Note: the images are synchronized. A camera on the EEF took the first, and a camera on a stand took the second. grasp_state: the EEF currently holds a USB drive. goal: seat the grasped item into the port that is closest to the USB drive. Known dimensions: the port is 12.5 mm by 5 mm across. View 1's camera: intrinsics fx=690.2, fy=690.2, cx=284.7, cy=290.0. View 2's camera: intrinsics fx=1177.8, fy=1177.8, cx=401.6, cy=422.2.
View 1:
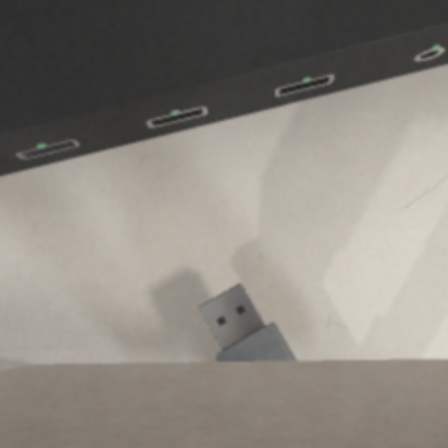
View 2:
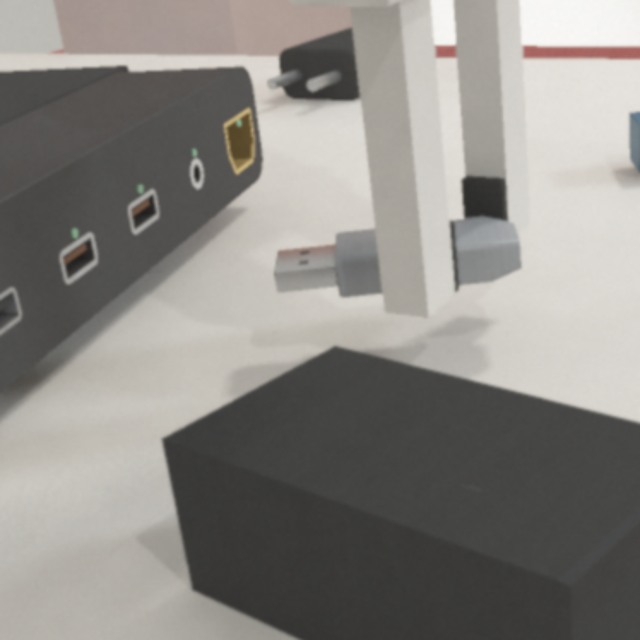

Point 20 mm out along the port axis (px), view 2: (168, 257)
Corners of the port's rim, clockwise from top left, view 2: (61, 256), (90, 236), (95, 259), (67, 280)
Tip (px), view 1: (220, 294)
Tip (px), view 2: (277, 271)
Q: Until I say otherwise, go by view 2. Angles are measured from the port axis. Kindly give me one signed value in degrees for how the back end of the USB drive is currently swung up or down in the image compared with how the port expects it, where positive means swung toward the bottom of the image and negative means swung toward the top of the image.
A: -5.9°
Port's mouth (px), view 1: (177, 117)
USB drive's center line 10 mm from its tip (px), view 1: (240, 330)
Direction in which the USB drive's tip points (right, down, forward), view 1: [-0.50, -0.87, 0.01]
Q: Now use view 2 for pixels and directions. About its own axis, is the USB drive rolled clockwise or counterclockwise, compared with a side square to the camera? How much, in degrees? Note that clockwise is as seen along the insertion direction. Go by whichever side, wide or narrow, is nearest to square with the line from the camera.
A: 21.3° counterclockwise
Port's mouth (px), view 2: (79, 257)
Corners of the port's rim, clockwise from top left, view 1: (150, 121), (201, 108), (203, 113), (153, 126)
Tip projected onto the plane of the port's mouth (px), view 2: (79, 271)
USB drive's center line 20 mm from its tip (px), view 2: (377, 260)
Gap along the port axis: 43 mm
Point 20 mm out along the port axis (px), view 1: (198, 198)
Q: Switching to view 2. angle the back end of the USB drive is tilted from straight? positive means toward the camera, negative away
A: -14.0°
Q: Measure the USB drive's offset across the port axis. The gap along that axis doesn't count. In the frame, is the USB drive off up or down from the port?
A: down
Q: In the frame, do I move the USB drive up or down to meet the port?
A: up
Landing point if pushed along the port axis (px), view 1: (174, 121)
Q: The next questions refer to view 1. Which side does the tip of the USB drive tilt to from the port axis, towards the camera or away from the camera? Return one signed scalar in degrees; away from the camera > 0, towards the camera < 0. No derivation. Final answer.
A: 1.6
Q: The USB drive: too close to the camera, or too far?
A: Too far
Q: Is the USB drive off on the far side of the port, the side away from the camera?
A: Yes
